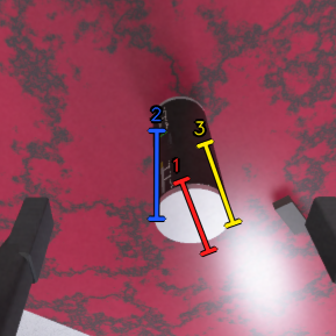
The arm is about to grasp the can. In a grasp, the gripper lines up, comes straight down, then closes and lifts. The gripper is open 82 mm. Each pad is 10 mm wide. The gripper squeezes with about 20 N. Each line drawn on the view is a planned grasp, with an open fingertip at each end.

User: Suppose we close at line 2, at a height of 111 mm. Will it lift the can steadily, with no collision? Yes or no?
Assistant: No
